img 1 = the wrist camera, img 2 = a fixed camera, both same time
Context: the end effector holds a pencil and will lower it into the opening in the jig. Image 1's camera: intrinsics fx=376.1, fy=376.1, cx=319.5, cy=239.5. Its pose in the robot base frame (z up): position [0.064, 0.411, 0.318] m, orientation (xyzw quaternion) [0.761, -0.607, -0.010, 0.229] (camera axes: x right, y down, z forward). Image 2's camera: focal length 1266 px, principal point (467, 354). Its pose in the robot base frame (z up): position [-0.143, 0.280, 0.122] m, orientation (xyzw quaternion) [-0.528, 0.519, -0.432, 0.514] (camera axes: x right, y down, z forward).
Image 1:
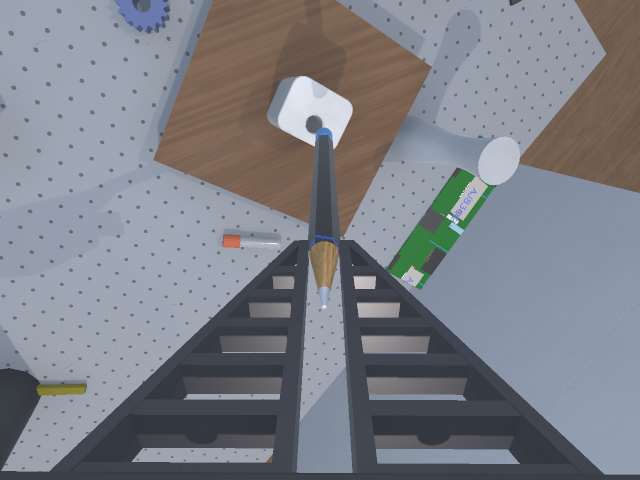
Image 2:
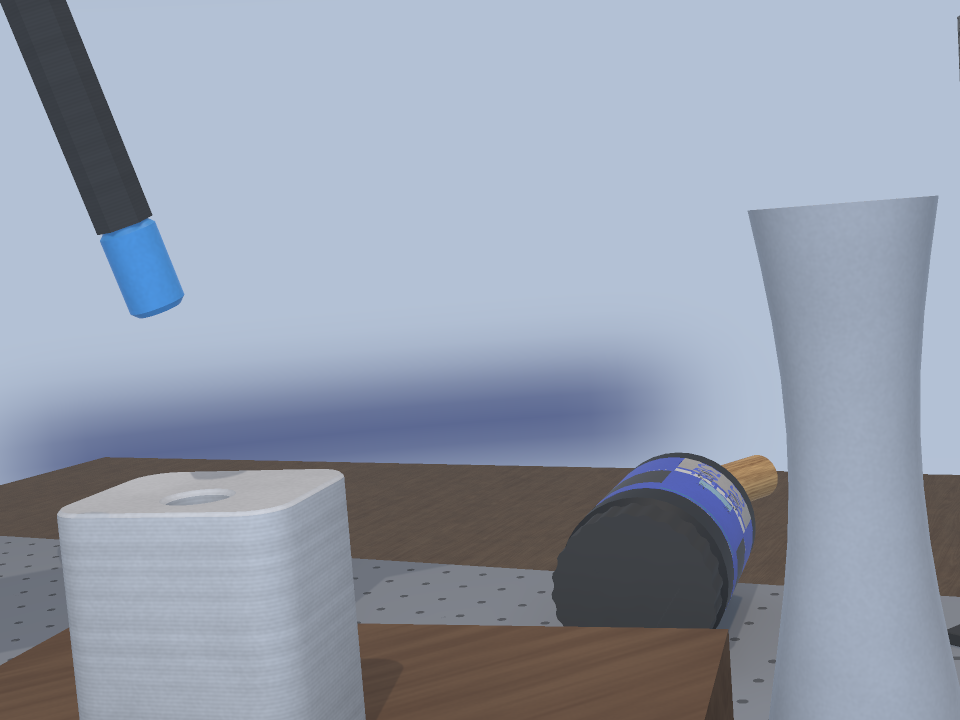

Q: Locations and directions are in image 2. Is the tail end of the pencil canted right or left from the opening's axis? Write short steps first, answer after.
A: Leading end at (159, 309)
30 mm back along its center line: (86, 132)
If it were straight, that would be at (140, 122)
The difference has a component of 54.0 px left
At about 6.56 px/mm, that's 54.0 / 6.56 = 8.2 mm
Its tail end leans asin(8.2 / 30) = 16° that way, so its leading end points right
Answer: left

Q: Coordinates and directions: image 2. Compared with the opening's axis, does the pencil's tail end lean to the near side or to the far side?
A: near side

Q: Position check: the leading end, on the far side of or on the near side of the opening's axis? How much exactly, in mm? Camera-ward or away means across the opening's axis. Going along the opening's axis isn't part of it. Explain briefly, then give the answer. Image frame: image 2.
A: Image 2: leading end at (159, 309), opening at (197, 496)
Image 1: leading end at (324, 135), opening at (314, 124)
Let g be the gap along the axis, d the offset away from image 2's camera, and s the offset to the right in image 2
s ≈ -3.0 mm
In image 2 it looks 30.7 mm out along the axis: 0.98 g + 0.19 d = 30.7
In image 1 it looks 3.9 mm across the axis (down is positive): -0.93 d - 0.37 s = 3.9
Solving: g = 31.9 mm, d = -3.0 mm
Answer: near side, 3.0 mm

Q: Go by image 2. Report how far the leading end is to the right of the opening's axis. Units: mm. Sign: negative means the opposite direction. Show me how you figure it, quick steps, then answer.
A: Leading end at (159, 309), opening at (197, 496)
Gap along the axis ≈ 31.8 mm
Pushed straight in, it lands at (179, 502)
Its miss has a component of 18.7 px left
Scale that way ≈ 6.2 px/mm
Offset = 18.7 / 6.2 = 3.0 mm
Answer: -3.0
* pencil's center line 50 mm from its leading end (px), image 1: (324, 164)
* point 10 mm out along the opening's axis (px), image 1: (318, 126)
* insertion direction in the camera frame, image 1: [-0.26, -0.36, 0.90]
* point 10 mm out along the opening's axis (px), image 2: (191, 437)
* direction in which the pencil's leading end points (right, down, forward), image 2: [0.31, 0.91, 0.27]
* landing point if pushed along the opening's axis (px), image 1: (310, 129)
